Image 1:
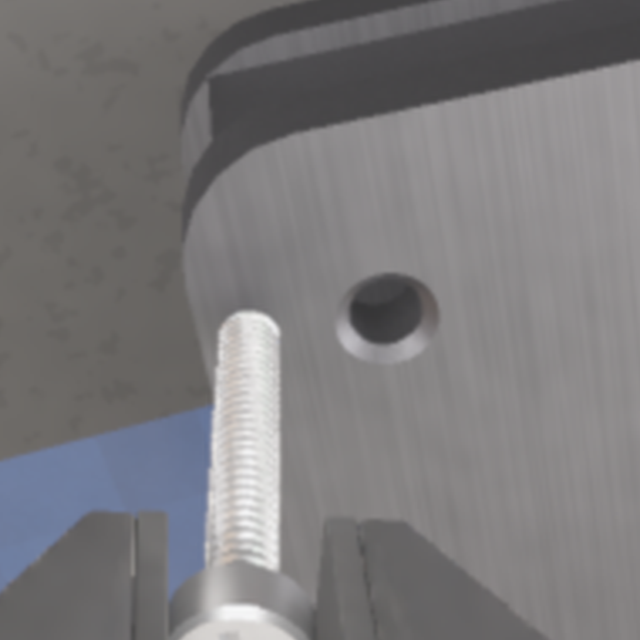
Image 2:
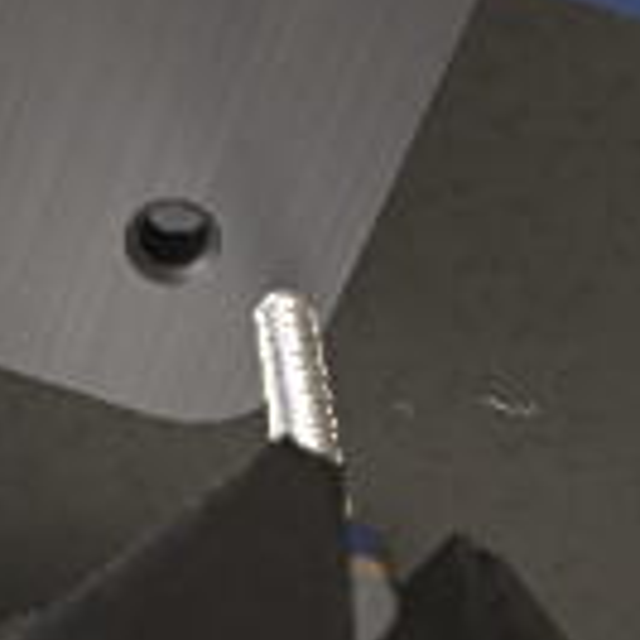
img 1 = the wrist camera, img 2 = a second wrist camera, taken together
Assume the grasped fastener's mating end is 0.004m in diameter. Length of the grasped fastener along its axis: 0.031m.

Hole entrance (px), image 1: [387, 319]
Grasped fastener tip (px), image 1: [249, 335]
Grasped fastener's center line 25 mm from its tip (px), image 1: [241, 585]
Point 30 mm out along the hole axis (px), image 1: [465, 614]
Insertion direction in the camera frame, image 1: [0.00, -0.46, 0.89]
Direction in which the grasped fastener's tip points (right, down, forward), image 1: [0.06, -0.48, 0.87]
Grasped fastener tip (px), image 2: [285, 312]
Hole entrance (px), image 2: [172, 242]
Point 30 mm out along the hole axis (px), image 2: [139, 505]
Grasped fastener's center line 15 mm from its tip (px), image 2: [304, 434]
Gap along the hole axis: 1.4 mm
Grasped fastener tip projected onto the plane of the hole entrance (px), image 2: [285, 302]
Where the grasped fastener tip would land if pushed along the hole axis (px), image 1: [248, 324]
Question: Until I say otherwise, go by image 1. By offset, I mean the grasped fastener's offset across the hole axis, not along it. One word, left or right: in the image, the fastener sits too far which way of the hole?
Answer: left
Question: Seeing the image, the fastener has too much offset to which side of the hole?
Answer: The left
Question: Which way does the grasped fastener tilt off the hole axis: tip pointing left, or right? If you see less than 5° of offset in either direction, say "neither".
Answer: neither
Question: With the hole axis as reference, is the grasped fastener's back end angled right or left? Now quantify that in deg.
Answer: Left, 4°
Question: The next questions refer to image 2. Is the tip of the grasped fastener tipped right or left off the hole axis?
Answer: Left
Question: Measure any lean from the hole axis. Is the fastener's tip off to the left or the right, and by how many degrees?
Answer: The left, 4°
